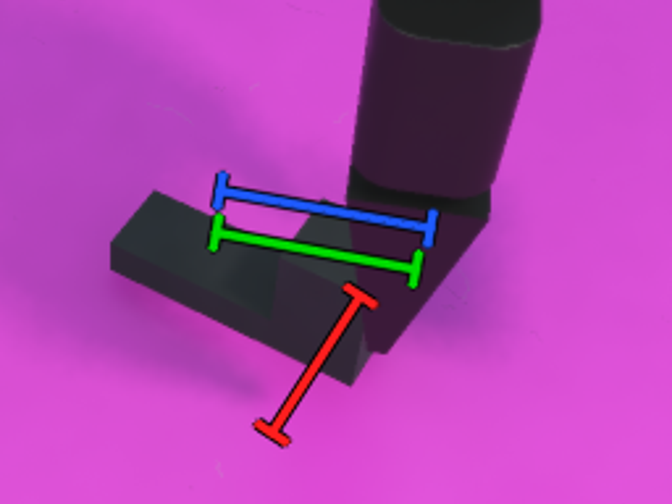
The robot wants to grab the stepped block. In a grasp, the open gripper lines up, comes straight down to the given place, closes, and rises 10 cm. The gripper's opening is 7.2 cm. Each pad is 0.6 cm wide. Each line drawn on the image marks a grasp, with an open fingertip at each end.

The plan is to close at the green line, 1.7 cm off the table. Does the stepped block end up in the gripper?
No
